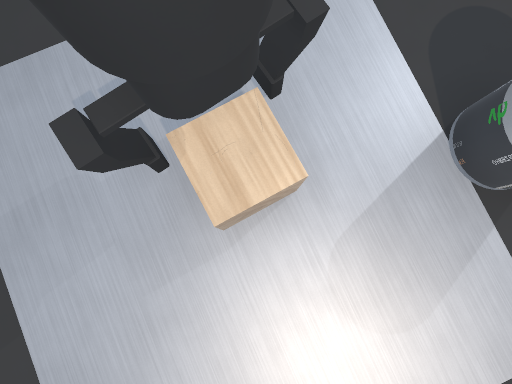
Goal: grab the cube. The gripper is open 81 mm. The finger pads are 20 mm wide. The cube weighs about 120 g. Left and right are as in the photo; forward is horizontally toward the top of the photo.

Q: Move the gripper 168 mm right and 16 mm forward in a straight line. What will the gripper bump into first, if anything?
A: The cube
